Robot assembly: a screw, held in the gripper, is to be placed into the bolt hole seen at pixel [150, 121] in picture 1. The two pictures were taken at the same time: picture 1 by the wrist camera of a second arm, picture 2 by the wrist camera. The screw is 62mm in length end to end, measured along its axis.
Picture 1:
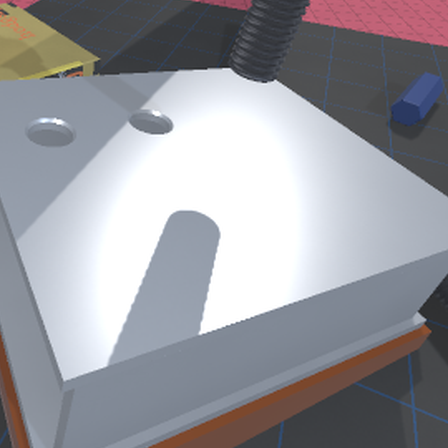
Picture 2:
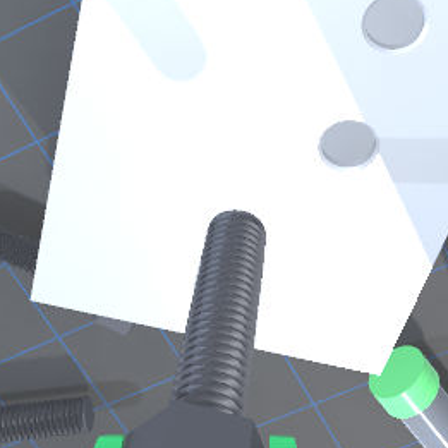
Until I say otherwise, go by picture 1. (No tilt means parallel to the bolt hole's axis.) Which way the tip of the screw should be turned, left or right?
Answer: It should be turned to the right.
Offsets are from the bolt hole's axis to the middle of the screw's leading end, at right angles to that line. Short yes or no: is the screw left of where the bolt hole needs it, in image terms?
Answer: No
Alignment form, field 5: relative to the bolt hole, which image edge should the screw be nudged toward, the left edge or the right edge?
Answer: Left edge
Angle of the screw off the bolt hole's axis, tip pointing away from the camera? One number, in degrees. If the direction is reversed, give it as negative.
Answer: 1.8
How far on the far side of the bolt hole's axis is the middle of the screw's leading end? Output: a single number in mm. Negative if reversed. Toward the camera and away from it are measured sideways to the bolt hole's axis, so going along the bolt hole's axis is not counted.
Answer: -11
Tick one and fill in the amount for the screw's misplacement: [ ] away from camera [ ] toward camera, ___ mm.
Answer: Toward camera, 11 mm
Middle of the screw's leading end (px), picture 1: (251, 70)
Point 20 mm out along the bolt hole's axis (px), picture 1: (165, 59)
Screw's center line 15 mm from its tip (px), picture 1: (276, 11)
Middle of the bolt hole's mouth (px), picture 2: (348, 146)
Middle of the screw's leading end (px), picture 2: (237, 232)
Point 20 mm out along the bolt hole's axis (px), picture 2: (355, 199)
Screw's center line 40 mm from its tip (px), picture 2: (210, 393)
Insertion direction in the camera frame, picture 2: [0.03, -0.49, 0.87]
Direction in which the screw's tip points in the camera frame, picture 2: [0.08, -0.49, 0.87]
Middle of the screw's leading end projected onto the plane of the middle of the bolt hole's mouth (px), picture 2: (242, 157)
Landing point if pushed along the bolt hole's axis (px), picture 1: (219, 162)
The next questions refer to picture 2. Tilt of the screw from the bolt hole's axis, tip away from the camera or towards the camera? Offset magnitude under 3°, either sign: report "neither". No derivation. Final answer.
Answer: neither
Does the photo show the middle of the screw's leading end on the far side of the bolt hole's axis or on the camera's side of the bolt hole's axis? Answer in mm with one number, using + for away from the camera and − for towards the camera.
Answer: 2
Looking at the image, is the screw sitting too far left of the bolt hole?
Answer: Yes
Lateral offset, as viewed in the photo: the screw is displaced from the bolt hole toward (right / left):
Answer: Left
